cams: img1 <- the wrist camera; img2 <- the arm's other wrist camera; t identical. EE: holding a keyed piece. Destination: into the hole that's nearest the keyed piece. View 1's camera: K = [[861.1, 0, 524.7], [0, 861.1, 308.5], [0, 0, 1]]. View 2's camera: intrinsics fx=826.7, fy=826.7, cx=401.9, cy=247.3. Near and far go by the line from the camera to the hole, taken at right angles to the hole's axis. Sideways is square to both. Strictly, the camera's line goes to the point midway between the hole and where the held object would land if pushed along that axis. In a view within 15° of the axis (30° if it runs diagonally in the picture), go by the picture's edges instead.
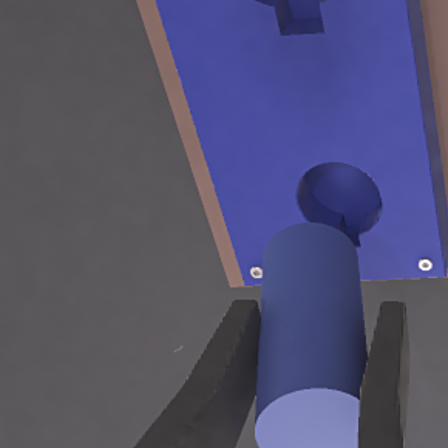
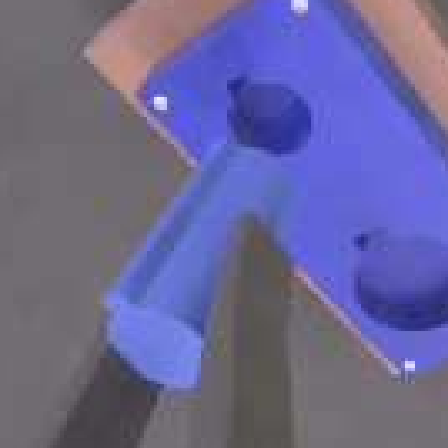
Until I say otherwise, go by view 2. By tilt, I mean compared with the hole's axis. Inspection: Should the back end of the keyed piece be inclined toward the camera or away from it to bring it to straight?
The back end should be inclined 8° toward the camera.
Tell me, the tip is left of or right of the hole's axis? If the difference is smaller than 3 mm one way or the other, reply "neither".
neither
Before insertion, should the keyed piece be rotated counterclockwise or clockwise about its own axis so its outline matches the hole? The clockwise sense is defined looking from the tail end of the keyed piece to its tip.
counterclockwise
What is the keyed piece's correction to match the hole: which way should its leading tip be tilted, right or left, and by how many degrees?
Left, 10 degrees
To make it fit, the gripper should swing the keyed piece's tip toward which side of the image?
Left
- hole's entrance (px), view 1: (339, 200)
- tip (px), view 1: (311, 261)
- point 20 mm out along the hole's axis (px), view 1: (325, 238)
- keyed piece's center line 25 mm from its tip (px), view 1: (312, 324)
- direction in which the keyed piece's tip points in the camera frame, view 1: [-0.20, -0.62, 0.75]
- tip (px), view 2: (258, 185)
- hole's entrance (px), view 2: (270, 121)
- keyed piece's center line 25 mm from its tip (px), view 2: (221, 246)
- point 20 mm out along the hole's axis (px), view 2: (260, 156)
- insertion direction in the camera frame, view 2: [0.01, -0.60, 0.80]
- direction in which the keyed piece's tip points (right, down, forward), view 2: [0.22, -0.63, 0.74]
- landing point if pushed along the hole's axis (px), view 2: (275, 124)
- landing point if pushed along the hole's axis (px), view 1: (335, 196)
